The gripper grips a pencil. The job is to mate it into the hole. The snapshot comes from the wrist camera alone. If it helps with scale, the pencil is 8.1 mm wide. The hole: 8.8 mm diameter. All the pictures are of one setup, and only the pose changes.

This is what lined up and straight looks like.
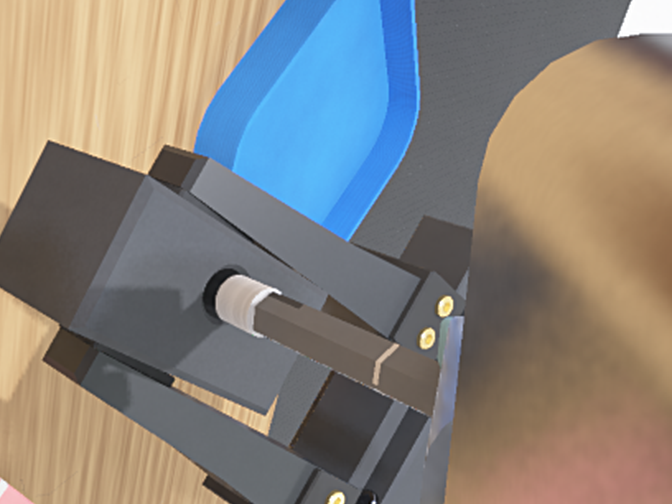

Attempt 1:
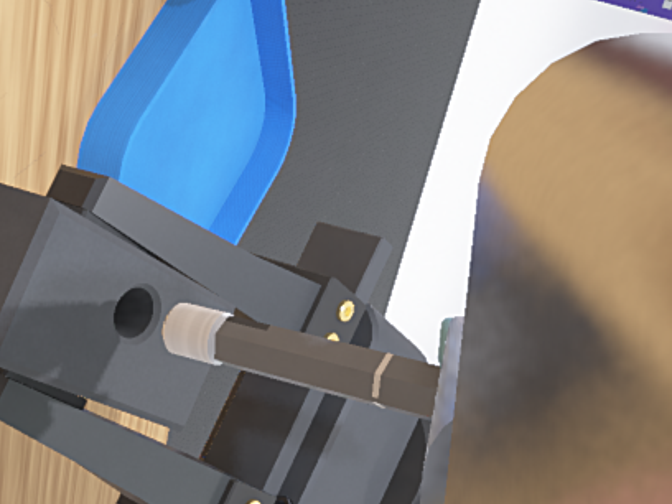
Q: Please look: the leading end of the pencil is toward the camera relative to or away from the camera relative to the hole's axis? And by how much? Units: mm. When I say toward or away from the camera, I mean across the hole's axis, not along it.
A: 3 mm toward
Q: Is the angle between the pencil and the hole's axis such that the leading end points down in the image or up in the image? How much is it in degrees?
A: 5 degrees down
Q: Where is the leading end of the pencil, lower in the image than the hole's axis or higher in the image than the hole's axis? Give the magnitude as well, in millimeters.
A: 0 mm
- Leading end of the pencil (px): (174, 326)
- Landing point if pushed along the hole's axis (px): (124, 307)

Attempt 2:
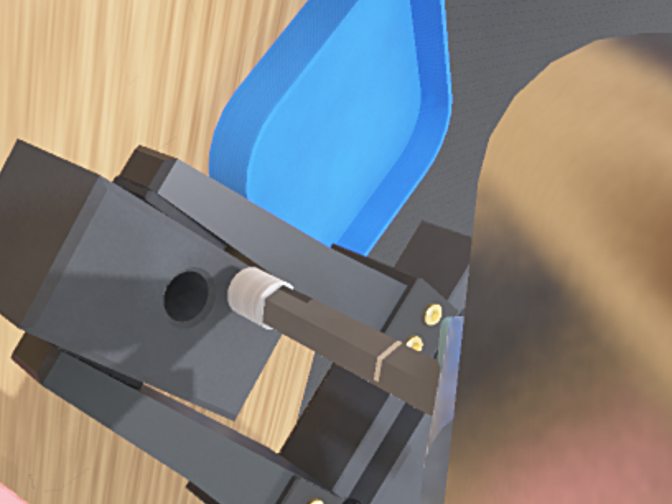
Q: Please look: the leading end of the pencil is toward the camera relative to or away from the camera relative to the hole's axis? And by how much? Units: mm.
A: 7 mm away
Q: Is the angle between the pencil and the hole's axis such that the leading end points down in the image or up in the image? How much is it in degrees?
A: 0 degrees
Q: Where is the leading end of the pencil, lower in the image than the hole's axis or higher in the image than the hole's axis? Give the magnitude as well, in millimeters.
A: 6 mm higher
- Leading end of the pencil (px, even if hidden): (244, 288)
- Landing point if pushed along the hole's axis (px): (234, 284)

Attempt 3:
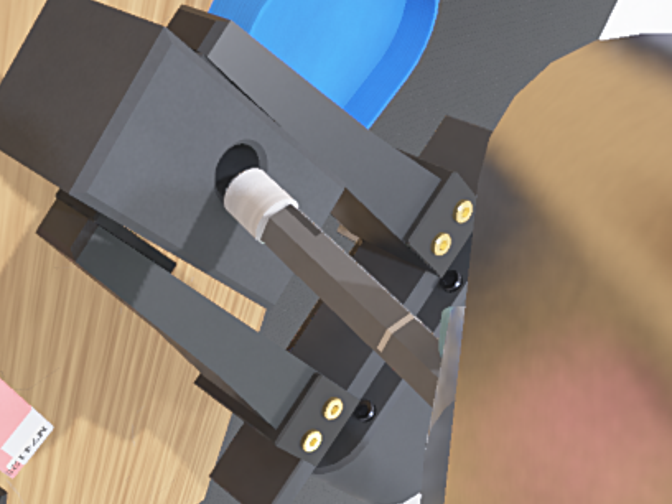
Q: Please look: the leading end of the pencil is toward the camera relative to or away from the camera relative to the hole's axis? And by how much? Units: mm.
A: 0 mm
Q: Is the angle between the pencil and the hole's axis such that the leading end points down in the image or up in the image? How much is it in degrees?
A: 13 degrees up
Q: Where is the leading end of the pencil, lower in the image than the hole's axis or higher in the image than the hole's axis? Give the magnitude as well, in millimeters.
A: 2 mm lower
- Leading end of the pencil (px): (241, 187)
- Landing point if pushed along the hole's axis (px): (237, 185)

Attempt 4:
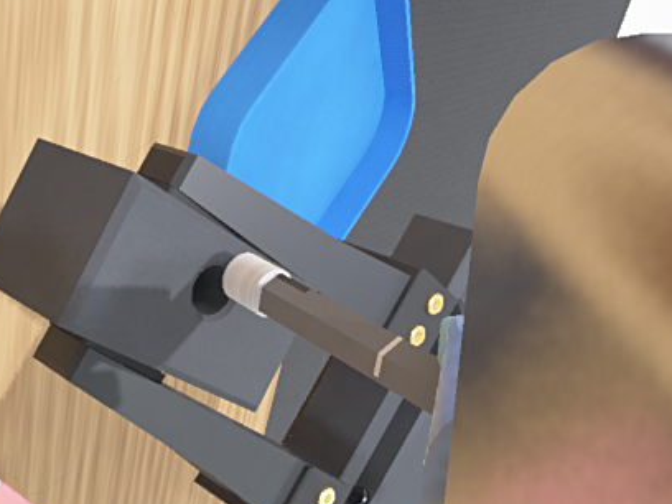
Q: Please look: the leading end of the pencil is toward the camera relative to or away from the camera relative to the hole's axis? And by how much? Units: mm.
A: 0 mm
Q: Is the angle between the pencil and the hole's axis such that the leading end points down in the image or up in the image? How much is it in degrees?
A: 5 degrees up
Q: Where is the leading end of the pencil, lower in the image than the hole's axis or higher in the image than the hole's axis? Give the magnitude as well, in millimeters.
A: 4 mm higher
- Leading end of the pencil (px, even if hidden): (238, 274)
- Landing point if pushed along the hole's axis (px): (226, 269)

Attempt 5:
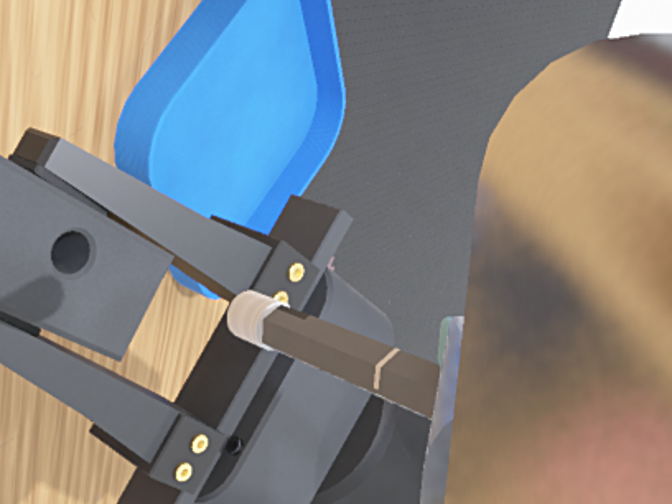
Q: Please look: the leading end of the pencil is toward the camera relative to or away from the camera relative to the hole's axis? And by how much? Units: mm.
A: 6 mm away
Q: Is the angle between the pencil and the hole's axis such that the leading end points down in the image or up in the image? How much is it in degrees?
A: 1 degree down
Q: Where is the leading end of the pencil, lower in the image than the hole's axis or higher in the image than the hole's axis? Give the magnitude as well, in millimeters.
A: 4 mm higher
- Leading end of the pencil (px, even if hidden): (243, 312)
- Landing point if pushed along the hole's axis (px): (102, 247)
